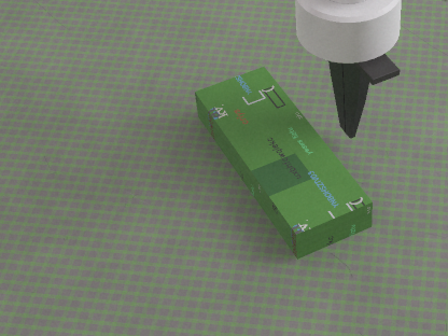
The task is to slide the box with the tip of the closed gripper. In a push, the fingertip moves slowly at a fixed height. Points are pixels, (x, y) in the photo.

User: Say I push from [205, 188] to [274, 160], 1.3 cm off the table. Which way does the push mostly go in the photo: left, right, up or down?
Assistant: right

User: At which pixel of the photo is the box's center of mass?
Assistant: [279, 156]

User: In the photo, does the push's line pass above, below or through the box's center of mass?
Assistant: Through it

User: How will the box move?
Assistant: It slides along with almost no turn.
